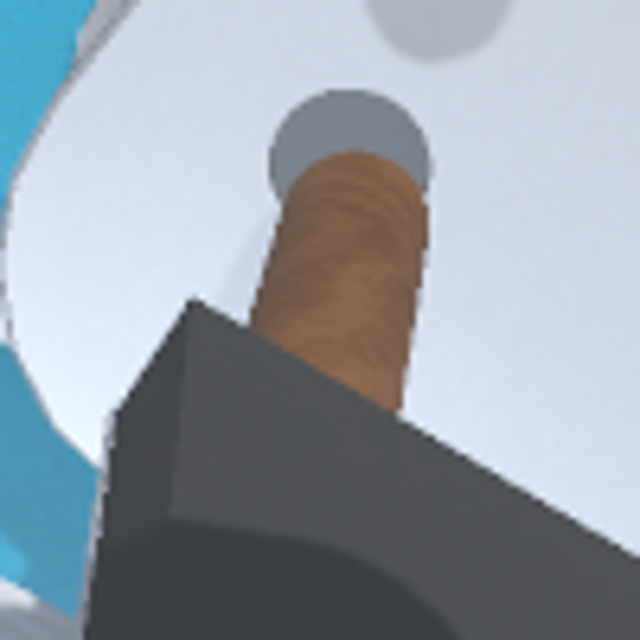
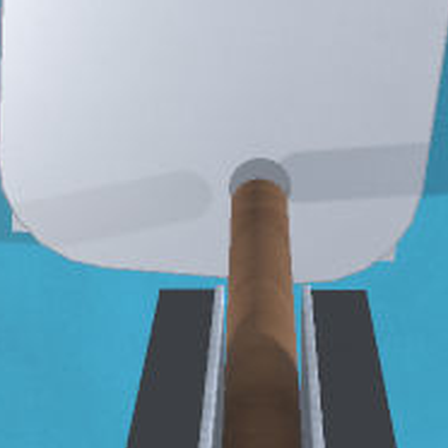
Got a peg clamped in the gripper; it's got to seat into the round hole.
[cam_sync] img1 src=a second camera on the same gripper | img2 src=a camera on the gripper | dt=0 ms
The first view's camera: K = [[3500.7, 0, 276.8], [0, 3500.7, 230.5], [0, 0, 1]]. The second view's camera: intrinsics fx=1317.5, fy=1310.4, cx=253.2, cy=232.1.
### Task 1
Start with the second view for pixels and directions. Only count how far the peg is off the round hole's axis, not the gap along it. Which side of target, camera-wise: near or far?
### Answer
Near.

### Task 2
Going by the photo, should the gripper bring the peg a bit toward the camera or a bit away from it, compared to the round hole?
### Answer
A bit away from the camera, 0.8 mm.

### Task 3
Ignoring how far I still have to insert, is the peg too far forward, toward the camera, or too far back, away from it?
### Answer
It's too far forward.

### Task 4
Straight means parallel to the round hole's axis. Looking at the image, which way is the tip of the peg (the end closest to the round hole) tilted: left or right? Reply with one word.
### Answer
right

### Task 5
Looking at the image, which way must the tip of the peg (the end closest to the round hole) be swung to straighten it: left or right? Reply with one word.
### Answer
left

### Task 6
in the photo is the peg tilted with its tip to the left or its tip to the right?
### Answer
right
